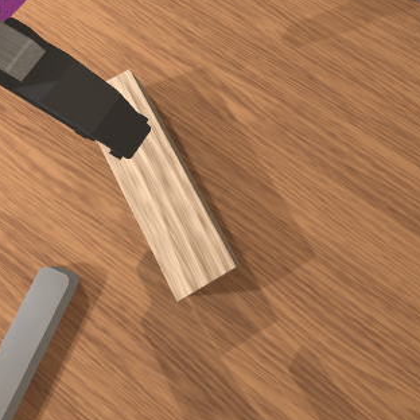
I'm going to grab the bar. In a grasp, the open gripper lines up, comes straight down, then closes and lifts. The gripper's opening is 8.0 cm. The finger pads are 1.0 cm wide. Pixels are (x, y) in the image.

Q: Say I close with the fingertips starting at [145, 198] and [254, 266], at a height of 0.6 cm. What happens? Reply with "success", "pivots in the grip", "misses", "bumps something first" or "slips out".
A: bumps something first
